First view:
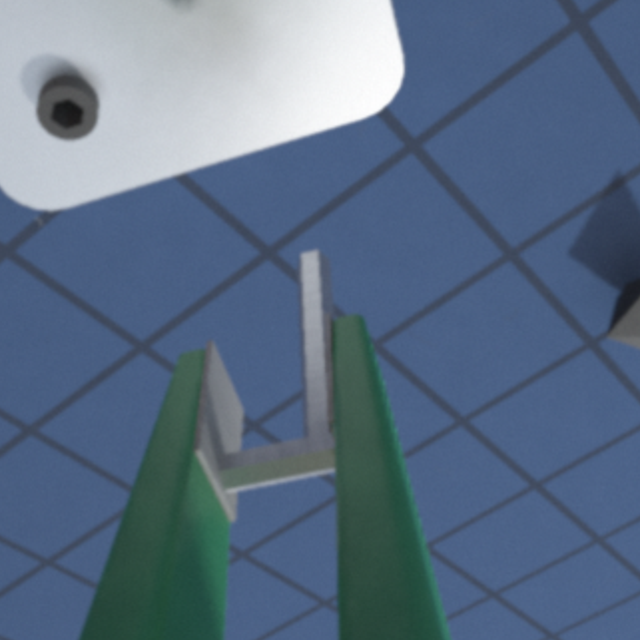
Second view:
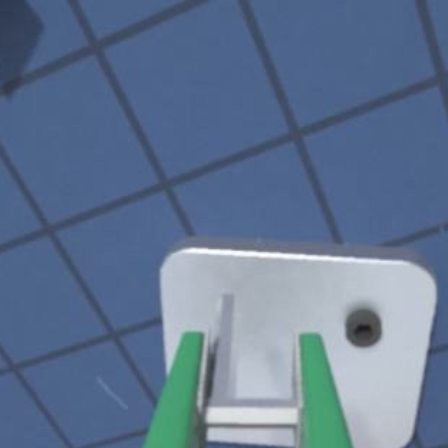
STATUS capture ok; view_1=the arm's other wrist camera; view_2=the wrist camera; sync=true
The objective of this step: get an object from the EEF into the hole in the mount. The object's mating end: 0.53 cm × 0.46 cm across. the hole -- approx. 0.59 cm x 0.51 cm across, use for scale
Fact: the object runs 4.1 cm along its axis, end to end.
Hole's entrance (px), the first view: (67, 114)
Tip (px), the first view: (313, 261)
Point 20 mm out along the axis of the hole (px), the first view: (58, 180)
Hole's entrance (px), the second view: (363, 332)
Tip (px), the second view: (229, 302)
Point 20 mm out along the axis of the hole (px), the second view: (366, 376)
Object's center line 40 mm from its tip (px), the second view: (219, 417)
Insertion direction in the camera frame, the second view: [0.08, -0.53, 0.84]
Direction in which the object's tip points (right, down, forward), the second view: [-0.01, -0.53, 0.85]
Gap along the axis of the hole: 27.2 mm
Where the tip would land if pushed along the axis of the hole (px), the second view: (243, 248)
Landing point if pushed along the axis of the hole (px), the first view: (295, 168)
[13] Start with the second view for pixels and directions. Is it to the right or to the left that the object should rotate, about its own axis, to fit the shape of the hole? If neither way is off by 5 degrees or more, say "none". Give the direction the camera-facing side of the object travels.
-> none
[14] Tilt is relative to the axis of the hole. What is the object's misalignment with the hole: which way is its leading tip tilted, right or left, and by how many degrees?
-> Left, 5 degrees
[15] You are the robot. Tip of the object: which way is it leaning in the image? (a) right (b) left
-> b
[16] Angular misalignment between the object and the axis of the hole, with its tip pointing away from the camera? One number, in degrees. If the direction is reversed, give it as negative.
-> 0
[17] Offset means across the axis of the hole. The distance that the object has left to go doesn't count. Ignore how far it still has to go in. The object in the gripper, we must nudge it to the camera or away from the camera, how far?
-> Away from the camera, 22.4 mm.
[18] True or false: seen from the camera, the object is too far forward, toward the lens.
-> True
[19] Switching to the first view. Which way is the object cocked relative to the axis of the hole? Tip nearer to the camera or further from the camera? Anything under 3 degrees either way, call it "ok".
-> ok
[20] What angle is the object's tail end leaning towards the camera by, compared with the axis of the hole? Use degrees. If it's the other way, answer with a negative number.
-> -2
